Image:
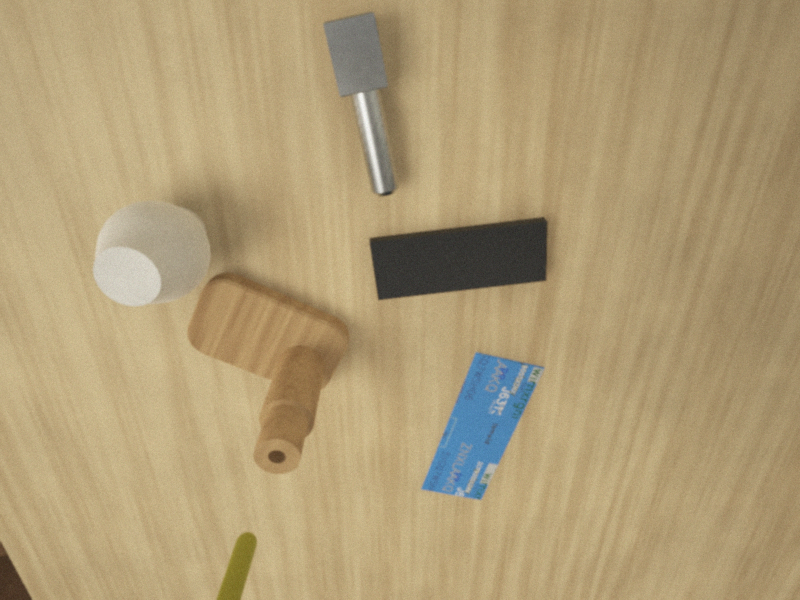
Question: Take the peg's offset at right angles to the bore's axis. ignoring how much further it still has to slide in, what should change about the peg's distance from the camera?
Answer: make it farther

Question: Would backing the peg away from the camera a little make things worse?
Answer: No

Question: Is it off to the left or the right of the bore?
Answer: left
